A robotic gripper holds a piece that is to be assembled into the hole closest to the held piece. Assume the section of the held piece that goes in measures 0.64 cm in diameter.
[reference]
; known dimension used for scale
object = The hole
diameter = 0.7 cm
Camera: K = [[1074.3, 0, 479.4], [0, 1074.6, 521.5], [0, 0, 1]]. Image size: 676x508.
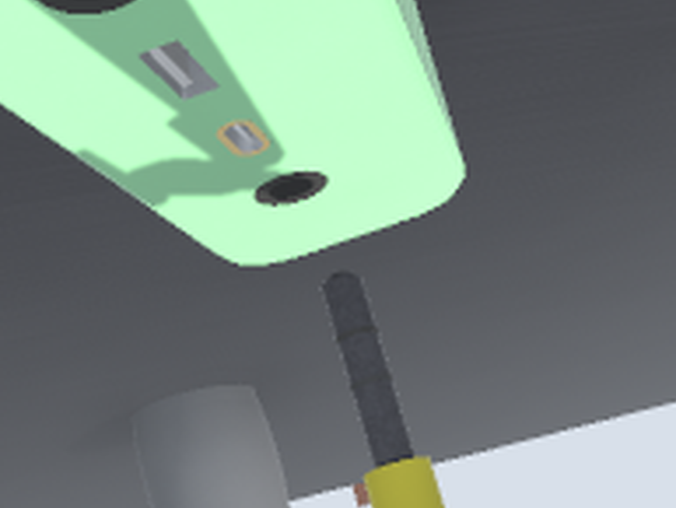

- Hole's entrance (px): (291, 188)
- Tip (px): (339, 277)
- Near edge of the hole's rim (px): (288, 179)
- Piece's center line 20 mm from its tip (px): (377, 403)
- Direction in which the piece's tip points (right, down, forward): [-0.29, -0.95, 0.07]
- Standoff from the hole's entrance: 15.1 mm
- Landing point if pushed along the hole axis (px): (311, 181)
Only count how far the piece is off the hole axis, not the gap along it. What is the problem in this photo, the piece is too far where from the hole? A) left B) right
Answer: B
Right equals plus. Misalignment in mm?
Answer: 3.2 mm
